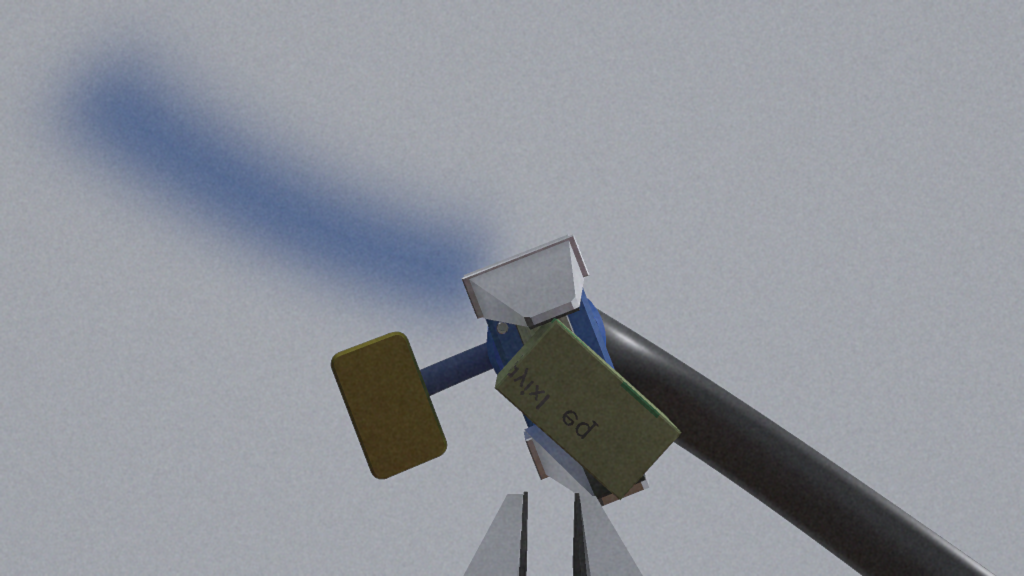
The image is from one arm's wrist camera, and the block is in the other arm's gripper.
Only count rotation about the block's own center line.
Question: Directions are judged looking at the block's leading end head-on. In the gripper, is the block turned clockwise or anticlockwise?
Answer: Anticlockwise
